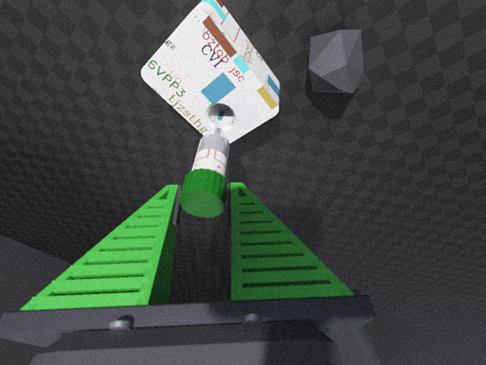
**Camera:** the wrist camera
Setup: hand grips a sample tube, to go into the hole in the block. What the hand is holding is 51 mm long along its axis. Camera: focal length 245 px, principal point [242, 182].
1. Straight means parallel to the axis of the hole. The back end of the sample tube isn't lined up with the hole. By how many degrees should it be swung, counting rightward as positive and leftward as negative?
-3°
